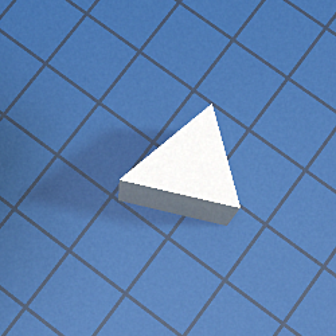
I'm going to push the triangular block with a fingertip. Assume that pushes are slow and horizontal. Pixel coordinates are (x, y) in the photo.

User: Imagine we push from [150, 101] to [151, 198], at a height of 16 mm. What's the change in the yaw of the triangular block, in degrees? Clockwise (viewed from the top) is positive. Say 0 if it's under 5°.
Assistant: -33

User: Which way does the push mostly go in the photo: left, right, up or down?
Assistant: down
